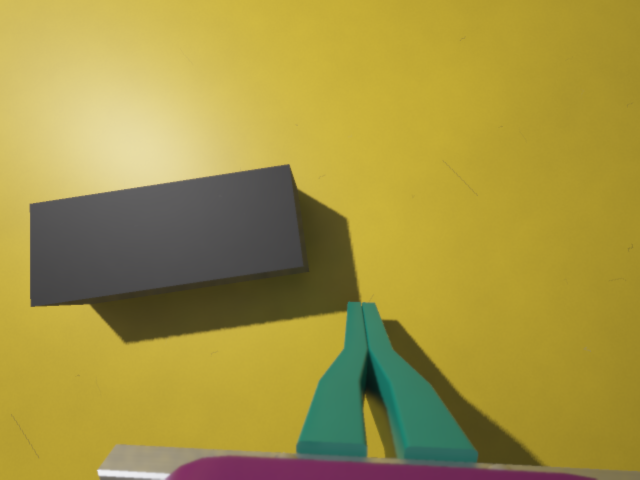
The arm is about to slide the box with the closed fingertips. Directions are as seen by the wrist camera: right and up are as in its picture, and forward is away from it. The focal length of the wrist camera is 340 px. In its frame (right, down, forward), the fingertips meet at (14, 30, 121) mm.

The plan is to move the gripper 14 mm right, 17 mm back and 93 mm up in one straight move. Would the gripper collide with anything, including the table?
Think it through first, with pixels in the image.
Path of the gripper's tip: (360, 323) to (413, 33)
Height above the table: 9 mm to 40 mm
Nothing is in the way.
Answer: No

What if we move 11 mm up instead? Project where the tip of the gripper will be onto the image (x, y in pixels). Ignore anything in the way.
(360, 292)
